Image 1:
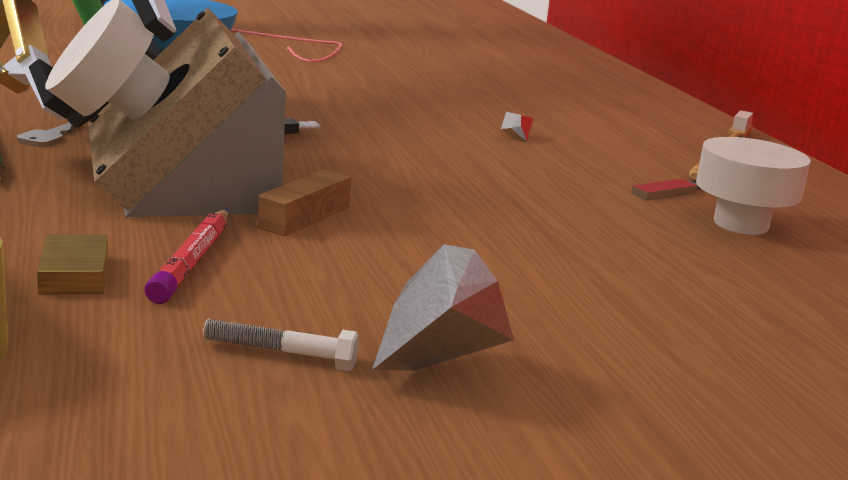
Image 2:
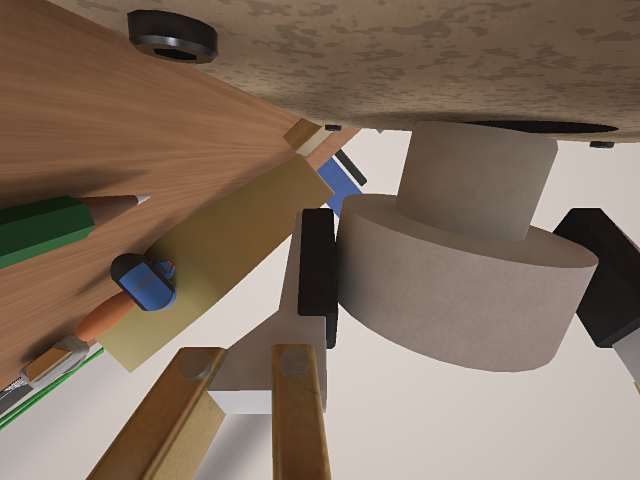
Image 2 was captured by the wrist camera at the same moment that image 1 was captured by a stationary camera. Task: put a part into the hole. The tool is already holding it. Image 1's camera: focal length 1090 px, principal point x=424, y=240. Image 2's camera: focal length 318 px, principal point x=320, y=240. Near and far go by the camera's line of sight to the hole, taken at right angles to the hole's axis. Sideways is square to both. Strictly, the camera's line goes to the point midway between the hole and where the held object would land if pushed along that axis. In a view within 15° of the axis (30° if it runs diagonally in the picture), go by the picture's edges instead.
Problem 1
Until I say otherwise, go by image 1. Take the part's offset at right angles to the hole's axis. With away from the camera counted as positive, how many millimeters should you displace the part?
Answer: -2.4 mm
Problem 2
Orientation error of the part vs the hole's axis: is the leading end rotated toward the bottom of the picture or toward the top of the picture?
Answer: Up
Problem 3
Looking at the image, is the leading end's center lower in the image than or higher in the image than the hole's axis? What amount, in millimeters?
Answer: Lower, 9.3 mm
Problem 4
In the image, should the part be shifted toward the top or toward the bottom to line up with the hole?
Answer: Toward the top
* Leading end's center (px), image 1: x=151, y=96
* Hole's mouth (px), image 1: x=167, y=85
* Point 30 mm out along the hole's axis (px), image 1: x=121, y=42
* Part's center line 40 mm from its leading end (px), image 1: x=83, y=44
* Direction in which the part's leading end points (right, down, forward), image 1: [0.68, 0.55, 0.49]
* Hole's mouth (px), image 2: x=527, y=127
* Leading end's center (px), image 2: x=481, y=131
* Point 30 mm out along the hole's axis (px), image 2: x=496, y=258
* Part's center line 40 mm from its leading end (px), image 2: x=433, y=293
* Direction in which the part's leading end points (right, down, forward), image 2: [0.16, -0.94, -0.31]
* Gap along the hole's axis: 1.5 mm
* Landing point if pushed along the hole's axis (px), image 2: x=483, y=124
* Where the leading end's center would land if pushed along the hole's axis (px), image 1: x=153, y=98
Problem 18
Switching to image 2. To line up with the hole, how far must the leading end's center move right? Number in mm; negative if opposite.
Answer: 8.6
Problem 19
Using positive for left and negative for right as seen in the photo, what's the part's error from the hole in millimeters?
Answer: +8.6 mm
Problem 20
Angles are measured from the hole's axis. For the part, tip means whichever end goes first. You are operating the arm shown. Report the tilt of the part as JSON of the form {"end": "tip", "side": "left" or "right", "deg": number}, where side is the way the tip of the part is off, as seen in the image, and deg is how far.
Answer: {"end": "tip", "side": "right", "deg": 5.5}
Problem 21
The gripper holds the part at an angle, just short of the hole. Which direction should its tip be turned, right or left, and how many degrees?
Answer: Left, 5.5 degrees
